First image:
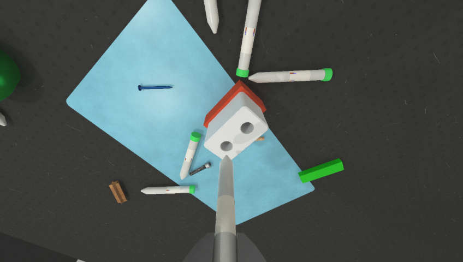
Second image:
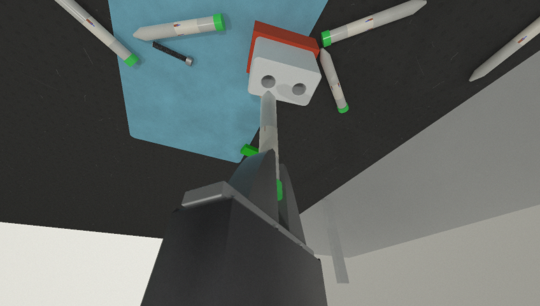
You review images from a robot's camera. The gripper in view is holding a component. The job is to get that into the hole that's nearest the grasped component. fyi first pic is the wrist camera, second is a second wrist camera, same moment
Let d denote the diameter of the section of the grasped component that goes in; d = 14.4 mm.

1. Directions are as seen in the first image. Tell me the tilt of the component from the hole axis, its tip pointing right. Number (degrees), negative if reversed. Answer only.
0
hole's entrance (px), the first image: (226, 146)
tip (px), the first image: (226, 156)
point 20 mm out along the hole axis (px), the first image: (226, 157)
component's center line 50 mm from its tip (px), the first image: (226, 193)
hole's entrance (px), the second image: (268, 82)
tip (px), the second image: (268, 92)
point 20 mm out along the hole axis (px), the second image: (268, 93)
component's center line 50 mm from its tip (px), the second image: (268, 126)
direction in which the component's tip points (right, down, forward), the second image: [-0.01, -0.77, 0.63]
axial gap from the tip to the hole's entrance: 18 mm
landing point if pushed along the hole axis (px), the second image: (268, 82)
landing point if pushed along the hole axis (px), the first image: (226, 146)

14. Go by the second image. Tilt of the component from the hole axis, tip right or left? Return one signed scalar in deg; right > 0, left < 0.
0
